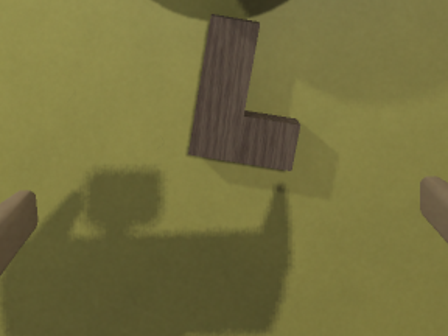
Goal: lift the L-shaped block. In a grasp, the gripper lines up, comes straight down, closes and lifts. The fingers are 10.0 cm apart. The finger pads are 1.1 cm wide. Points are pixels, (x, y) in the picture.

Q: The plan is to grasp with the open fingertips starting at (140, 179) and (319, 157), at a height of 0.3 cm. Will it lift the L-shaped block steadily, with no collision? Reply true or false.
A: false
